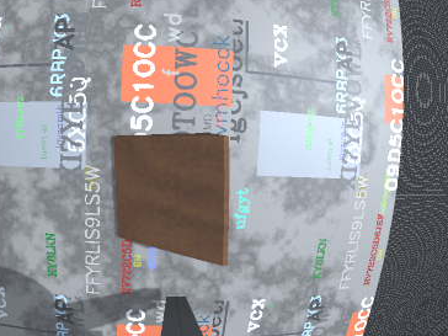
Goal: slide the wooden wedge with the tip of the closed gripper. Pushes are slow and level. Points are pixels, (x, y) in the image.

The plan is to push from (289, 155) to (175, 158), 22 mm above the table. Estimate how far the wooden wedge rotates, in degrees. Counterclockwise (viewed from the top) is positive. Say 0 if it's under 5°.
36
